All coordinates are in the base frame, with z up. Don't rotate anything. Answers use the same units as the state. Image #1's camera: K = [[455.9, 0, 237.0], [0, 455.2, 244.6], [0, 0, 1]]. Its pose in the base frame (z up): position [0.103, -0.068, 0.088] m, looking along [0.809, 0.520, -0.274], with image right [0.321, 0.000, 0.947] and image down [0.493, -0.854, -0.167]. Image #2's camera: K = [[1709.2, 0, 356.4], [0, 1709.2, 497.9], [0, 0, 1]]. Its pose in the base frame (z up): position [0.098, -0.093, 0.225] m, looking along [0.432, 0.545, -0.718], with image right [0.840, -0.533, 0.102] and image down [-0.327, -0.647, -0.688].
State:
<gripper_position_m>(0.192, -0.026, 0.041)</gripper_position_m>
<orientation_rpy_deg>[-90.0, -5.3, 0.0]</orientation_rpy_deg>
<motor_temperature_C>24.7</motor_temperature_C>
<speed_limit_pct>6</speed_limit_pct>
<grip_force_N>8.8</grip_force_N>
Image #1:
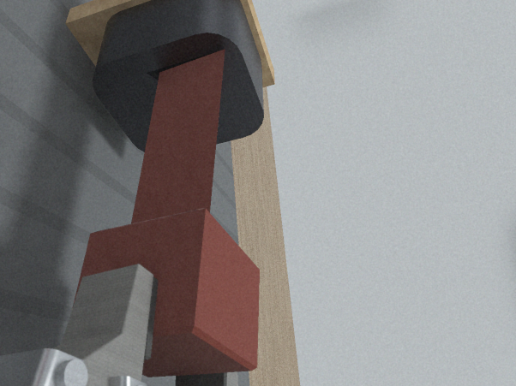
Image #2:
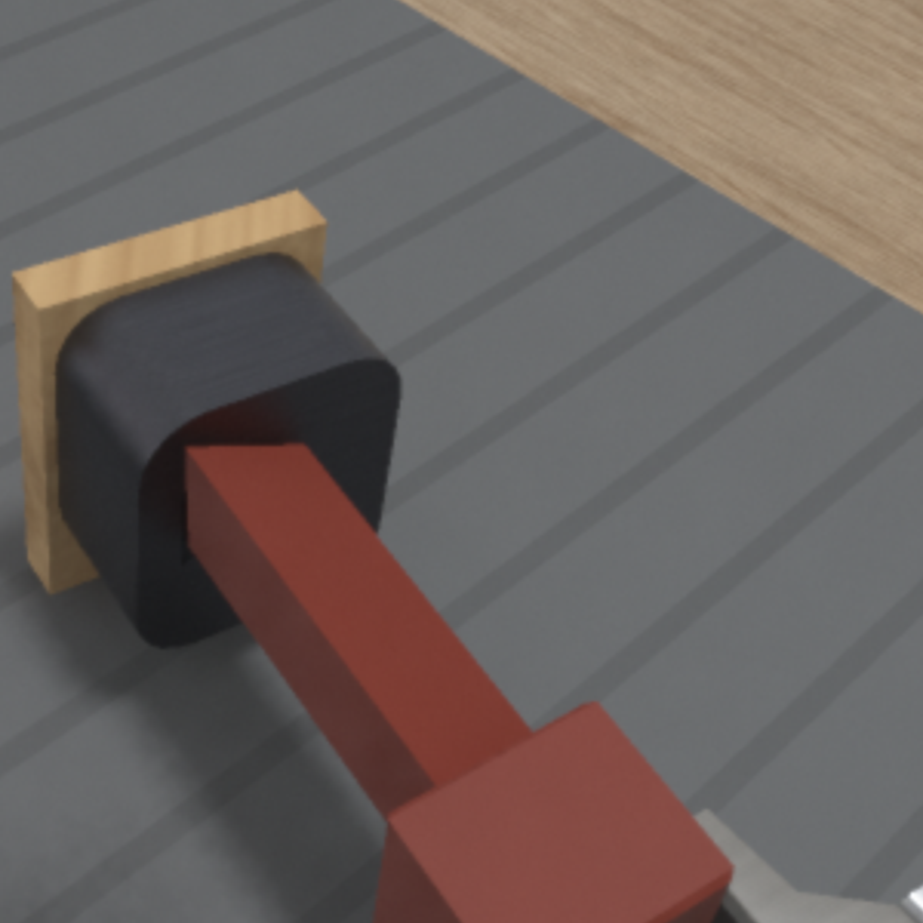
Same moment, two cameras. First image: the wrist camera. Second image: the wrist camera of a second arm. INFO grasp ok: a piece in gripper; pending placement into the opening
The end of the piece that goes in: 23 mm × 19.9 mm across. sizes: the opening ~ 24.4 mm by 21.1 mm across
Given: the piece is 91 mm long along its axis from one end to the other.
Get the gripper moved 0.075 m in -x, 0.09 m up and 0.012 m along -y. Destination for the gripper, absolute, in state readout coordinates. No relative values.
(0.117, -0.038, 0.131)
